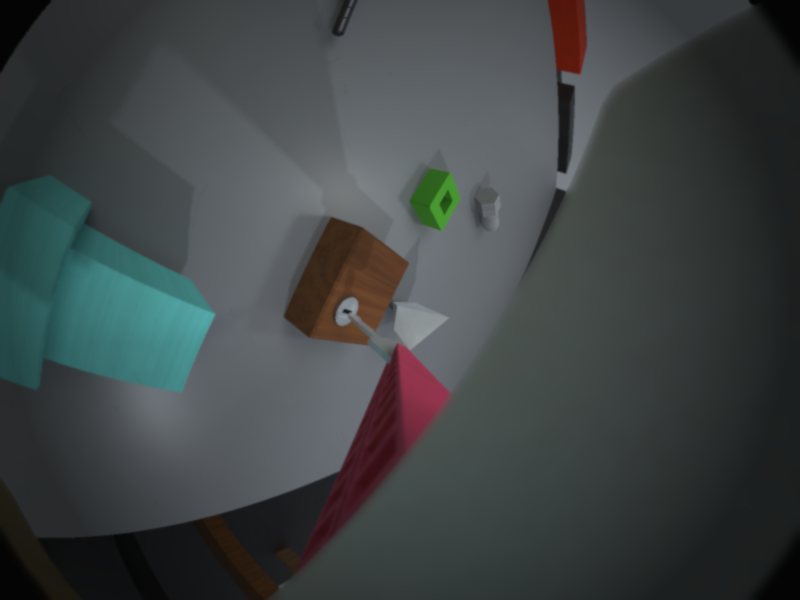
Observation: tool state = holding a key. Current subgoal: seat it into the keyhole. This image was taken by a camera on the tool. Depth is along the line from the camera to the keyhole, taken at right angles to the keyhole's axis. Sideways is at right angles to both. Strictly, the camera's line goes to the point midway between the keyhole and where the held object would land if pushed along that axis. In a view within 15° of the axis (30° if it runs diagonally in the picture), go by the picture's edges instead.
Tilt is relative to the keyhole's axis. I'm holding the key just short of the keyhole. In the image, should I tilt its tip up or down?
Down

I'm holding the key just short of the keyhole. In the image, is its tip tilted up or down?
Up

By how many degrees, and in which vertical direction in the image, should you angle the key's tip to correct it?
8° down

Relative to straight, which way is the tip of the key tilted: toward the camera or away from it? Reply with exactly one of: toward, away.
away

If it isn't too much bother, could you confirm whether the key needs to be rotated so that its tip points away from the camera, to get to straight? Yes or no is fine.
No

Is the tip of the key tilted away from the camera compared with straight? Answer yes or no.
yes
